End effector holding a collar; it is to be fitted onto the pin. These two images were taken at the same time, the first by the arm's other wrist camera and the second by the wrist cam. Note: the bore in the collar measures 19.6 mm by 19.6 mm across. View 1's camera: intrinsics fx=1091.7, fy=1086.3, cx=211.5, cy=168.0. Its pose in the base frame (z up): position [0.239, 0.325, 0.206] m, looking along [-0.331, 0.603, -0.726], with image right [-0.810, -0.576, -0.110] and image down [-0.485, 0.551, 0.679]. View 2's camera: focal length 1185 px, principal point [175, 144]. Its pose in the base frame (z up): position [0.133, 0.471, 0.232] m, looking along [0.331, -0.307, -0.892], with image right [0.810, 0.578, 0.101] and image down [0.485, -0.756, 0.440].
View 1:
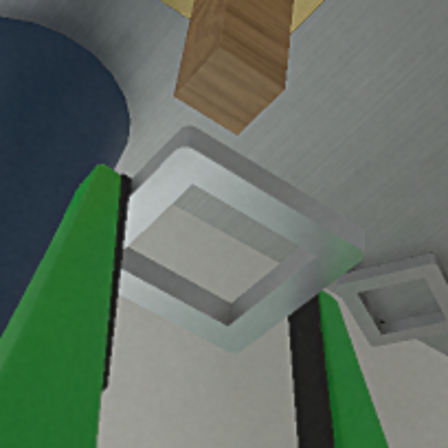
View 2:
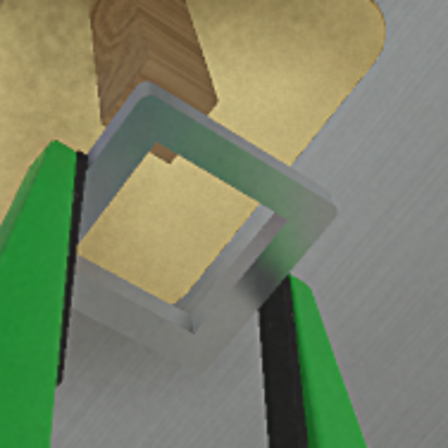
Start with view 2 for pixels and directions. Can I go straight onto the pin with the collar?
Yes. It's lined up and straight, so push it straight on.
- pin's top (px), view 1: [228, 92]
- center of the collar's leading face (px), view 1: [215, 236]
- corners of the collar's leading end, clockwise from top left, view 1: [187, 120], [369, 230], [237, 332], [68, 241]
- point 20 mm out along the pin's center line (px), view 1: [214, 180]
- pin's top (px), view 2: [160, 112]
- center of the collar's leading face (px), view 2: [172, 224]
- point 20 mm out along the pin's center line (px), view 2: [173, 175]
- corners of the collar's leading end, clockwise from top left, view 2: [143, 76], [334, 193], [198, 355], [9, 256]
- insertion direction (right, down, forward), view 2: [-0.10, -0.44, 0.89]
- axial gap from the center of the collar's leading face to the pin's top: 32 mm
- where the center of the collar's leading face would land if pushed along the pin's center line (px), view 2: [151, 118]
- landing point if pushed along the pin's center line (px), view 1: [237, 89]
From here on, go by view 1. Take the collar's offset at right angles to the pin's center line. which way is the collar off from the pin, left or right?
right
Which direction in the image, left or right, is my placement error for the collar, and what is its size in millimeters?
Right, 1 mm
